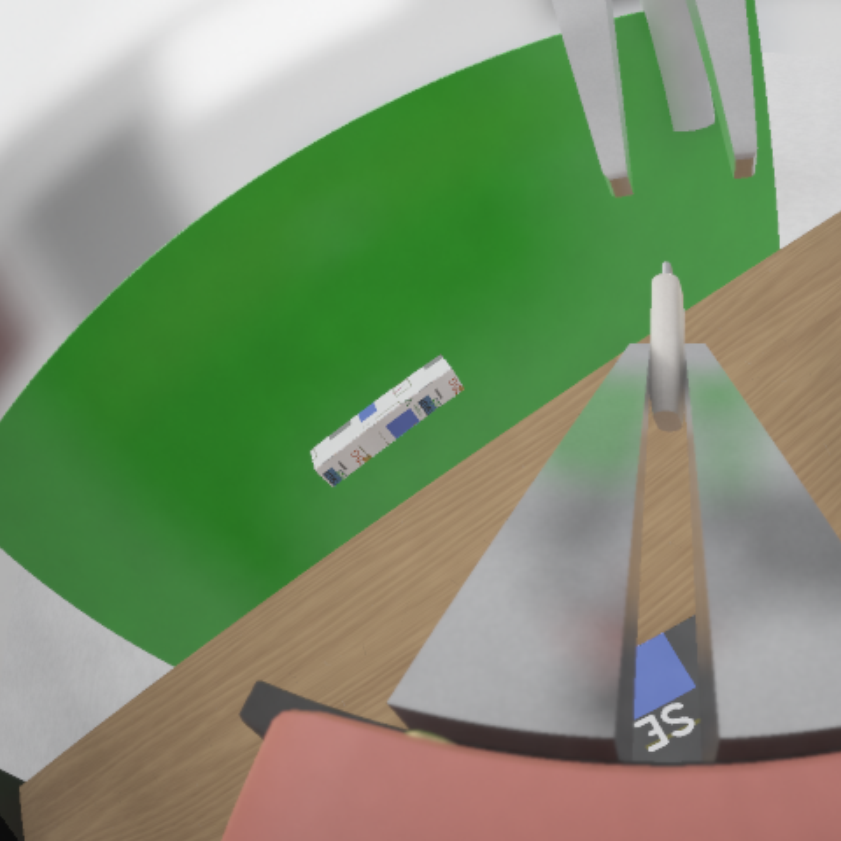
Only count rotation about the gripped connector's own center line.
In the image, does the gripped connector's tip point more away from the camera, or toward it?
away
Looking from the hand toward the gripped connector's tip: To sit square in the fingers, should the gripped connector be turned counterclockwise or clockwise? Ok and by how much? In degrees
11° clockwise
